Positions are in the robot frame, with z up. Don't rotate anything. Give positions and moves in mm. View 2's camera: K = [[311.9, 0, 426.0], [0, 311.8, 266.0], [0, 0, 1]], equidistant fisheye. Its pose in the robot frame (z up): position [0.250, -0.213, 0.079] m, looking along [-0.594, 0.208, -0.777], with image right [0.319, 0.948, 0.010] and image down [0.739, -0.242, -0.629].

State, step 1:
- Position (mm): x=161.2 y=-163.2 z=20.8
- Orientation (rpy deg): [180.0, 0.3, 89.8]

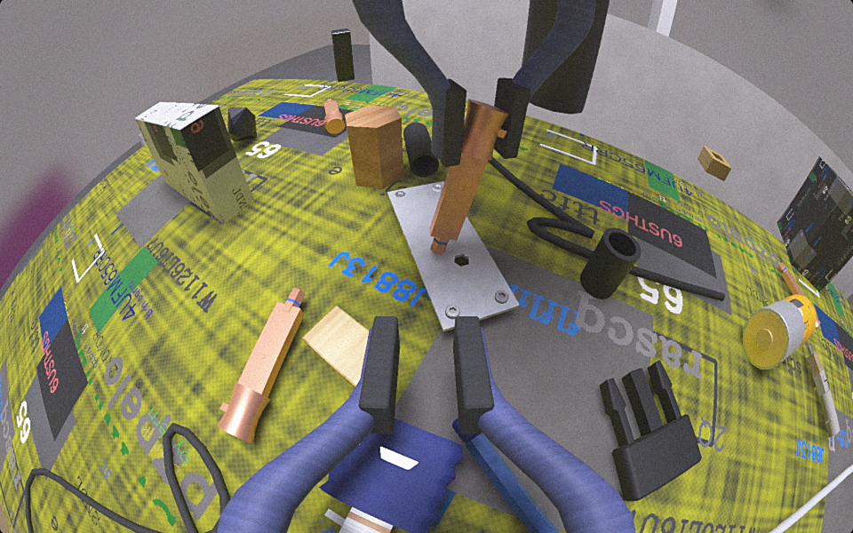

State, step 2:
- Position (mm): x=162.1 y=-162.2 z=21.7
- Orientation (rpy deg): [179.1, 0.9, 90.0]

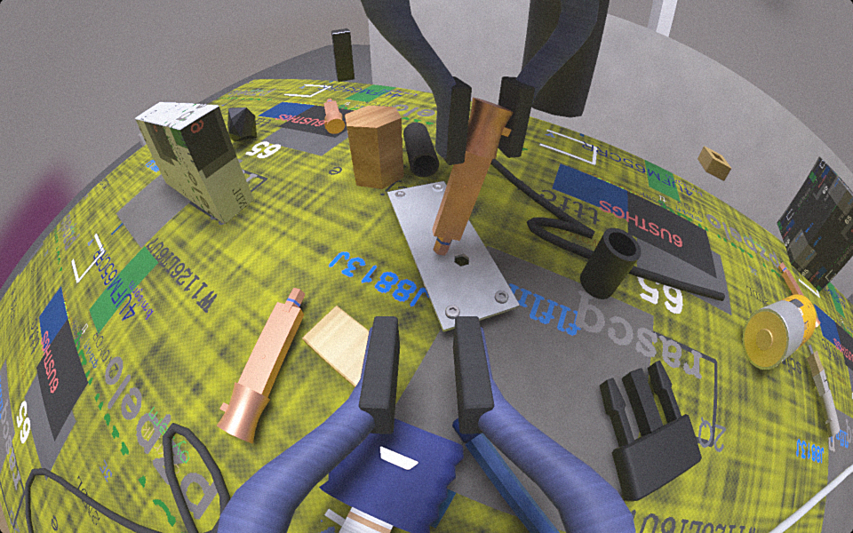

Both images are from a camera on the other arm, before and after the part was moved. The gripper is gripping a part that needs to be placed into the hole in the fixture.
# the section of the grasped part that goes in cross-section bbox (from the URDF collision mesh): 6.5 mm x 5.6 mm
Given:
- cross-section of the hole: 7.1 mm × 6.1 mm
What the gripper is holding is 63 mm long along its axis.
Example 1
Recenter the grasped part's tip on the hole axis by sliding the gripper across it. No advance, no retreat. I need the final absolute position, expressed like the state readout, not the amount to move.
x=167.2 y=-154.2 z=21.7
